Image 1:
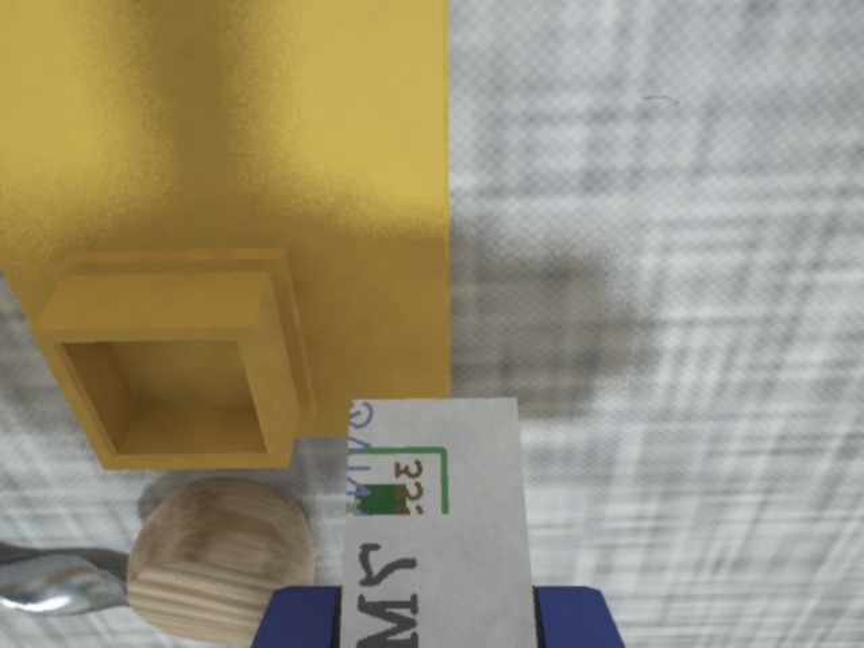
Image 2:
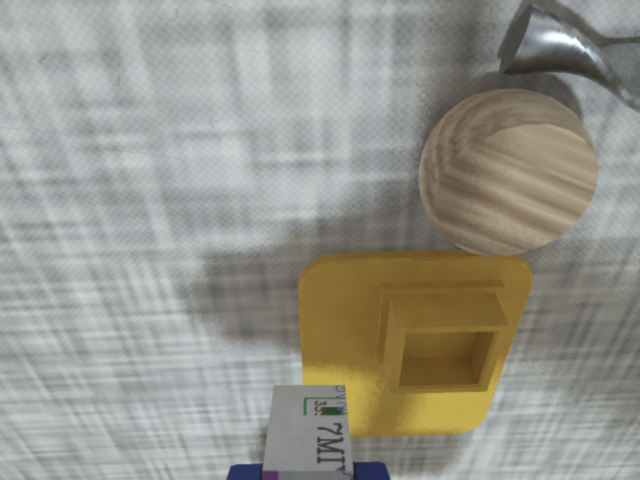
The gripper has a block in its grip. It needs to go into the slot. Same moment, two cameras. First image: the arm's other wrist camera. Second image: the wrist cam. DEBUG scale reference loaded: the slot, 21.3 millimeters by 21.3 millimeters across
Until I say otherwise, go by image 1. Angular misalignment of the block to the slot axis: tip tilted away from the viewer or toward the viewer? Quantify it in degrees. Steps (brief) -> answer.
If it were straight, the block would be seen about 49° from end-on
It's seen about 70° from end-on
Its tail end leans 70 - 49 = 21° away from the viewer, so its tip points toward the viewer
Answer: Toward, 21°
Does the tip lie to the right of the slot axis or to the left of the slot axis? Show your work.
Tip at (433, 426), slot at (171, 405)
Gap along the axis ≈ 9.8 mm
Pushed straight in, it lands at (433, 366)
Its miss has a component of 248.6 px to the right
Scale that way ≈ 7.99 px/mm
Offset = 248.6 / 7.99 = 31.1 mm
Answer: Right
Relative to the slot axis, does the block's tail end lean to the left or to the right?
Right
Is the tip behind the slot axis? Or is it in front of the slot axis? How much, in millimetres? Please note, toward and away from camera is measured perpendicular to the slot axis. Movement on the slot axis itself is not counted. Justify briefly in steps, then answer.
Image 1: tip at (433, 426), slot at (171, 405)
Image 2: tip at (309, 414), slot at (444, 362)
Let g be the gap along the axis, d the offset away from image 1's camera, and s the offset to the right in image 1
s ≈ 31.1 mm
In image 1 it looks -6.4 mm out along the axis: 0.77 g + 0.62 d - 0.13 s = -6.4
In image 2 it looks 5.6 mm out along the axis: 0.81 g - 0.49 d - 0.32 s = 5.6
Solving: g = 9.7 mm, d = -15.8 mm
Answer: In front, 15.8 mm
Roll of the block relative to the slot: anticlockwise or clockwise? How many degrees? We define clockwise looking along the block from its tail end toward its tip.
Clockwise, 1°
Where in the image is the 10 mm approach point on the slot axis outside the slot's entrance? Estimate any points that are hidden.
(146, 467)
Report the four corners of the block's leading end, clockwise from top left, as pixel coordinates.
(350, 399), (516, 397), (501, 449), (364, 451)
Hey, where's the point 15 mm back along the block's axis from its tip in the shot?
(435, 566)
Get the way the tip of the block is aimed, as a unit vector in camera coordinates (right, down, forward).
[-0.02, -0.88, 0.47]
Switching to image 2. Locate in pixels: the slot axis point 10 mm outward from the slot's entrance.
(453, 396)
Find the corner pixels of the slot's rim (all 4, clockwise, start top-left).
(406, 335), (495, 333), (478, 386), (398, 388)
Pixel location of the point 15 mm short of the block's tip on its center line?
(308, 458)
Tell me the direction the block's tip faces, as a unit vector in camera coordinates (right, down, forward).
[-0.01, -0.30, 0.95]
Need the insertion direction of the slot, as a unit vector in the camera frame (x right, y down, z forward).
[-0.02, -0.63, 0.78]
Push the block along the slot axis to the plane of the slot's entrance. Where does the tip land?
(309, 380)
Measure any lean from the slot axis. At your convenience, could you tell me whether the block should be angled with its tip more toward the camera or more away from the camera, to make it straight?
Toward
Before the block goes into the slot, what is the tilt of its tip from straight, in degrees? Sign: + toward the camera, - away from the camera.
-21°
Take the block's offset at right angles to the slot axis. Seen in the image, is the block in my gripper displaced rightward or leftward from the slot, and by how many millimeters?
Leftward, 34.8 mm
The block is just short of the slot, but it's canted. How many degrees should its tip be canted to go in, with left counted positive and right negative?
-2°
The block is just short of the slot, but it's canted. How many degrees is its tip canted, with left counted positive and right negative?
+2°
